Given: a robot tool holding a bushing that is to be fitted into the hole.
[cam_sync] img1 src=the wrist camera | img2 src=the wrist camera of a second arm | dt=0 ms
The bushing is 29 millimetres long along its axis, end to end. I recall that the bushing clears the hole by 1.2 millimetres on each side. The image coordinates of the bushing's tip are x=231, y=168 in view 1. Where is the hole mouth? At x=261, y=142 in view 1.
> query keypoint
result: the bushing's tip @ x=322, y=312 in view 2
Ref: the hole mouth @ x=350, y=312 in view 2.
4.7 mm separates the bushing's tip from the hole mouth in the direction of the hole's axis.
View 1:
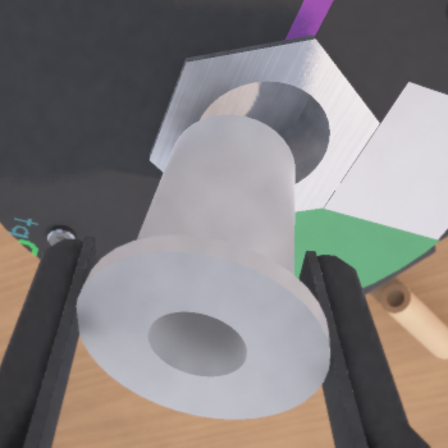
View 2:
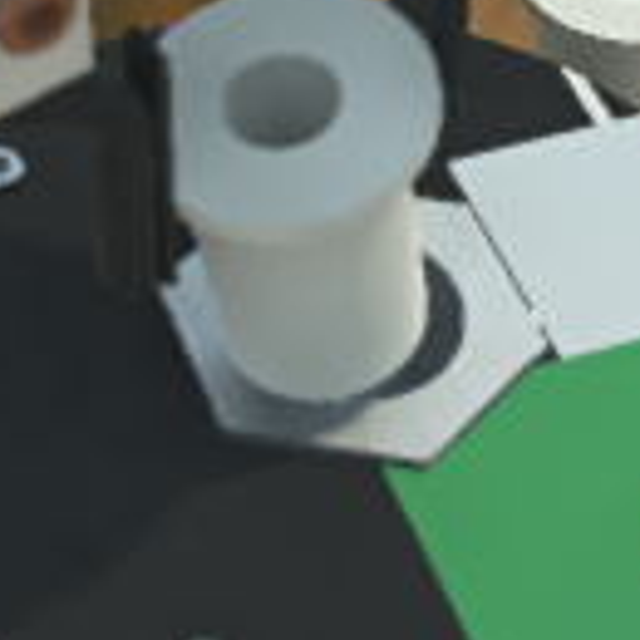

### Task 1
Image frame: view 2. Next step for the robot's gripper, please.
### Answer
Tilt the bushing's tail end 9° to the right and 7° further from the camera, pivoting on its tip. Shift the bushing 2 mm to the right and 4 mm further from the camera. Then guide it straight in.
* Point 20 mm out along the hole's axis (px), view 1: x=285, y=240
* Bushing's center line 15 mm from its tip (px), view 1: x=216, y=243
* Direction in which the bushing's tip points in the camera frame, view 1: [0.20, -0.52, 0.83]
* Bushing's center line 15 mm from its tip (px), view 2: x=301, y=207
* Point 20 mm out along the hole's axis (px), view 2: x=367, y=152
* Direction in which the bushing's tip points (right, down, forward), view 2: [0.21, 0.58, 0.78]
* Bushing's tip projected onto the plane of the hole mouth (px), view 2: x=319, y=347
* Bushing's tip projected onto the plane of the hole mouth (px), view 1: x=229, y=150
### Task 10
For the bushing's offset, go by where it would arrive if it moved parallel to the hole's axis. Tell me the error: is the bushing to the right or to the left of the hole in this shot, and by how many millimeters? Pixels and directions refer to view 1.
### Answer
To the left, 5 millimeters
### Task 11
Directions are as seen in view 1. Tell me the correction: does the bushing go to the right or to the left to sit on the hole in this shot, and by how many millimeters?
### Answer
To the right, 5 millimeters
